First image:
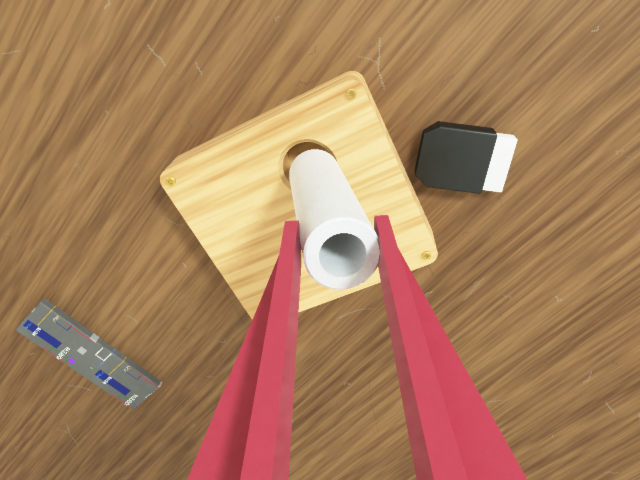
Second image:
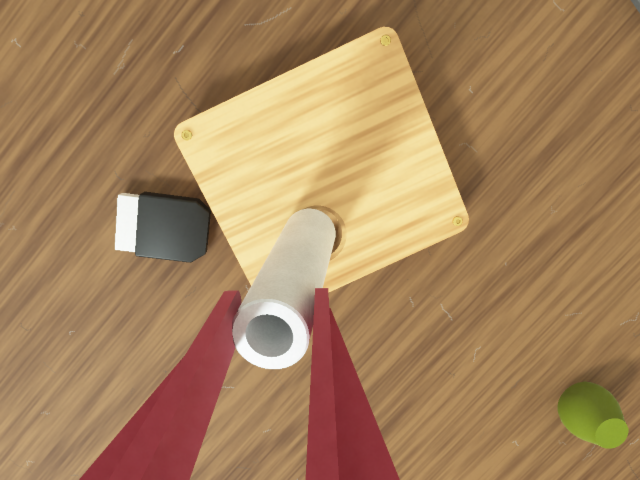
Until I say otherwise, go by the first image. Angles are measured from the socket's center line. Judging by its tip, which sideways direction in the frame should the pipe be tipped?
Right
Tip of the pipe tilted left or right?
Left
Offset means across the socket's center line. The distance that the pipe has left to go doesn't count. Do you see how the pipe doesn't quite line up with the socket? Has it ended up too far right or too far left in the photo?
It's ended up too far right.
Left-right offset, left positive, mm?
-4 mm
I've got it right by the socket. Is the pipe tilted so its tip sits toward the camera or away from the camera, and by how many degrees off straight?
Tip away from the camera, 9°
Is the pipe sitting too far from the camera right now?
Yes
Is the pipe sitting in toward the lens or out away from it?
out
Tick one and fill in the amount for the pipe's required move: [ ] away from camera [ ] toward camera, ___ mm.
Toward camera, 1 mm
